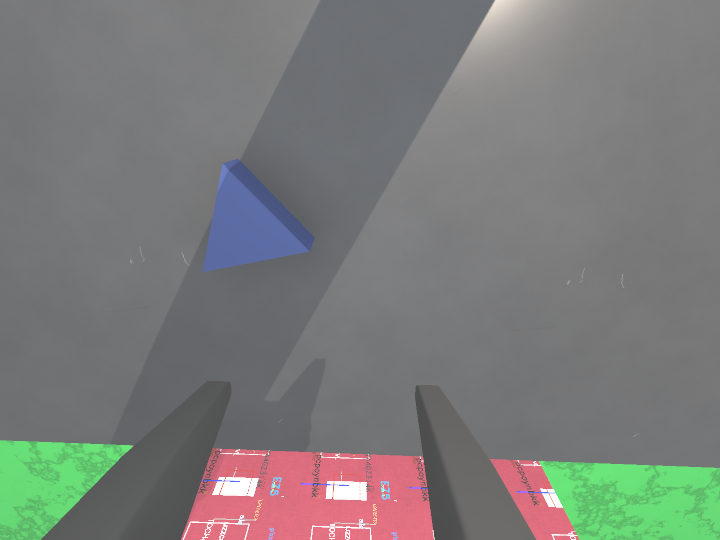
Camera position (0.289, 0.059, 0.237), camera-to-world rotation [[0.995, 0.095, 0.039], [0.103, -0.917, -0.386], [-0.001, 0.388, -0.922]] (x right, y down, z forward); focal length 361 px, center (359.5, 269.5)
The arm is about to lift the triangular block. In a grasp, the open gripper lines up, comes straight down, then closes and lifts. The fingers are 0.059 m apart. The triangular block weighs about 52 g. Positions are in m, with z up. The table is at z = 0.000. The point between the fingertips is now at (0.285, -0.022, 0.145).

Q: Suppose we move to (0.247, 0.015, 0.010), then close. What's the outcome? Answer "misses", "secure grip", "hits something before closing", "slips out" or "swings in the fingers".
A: hits something before closing

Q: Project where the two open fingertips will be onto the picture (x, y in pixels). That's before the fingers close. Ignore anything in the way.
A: (238, 186) and (333, 188)
